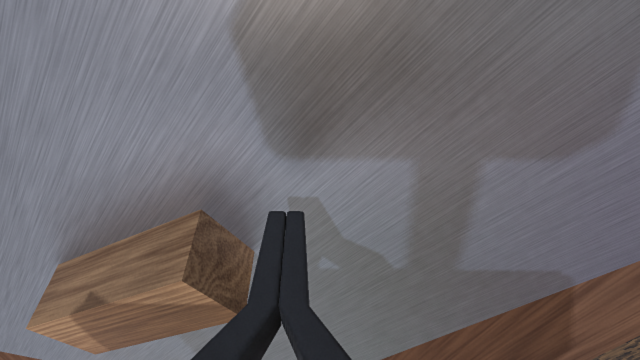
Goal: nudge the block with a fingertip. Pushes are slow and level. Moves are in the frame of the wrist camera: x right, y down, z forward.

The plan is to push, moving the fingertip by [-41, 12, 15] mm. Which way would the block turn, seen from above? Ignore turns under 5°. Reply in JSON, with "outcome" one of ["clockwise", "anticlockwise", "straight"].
{"outcome": "anticlockwise"}
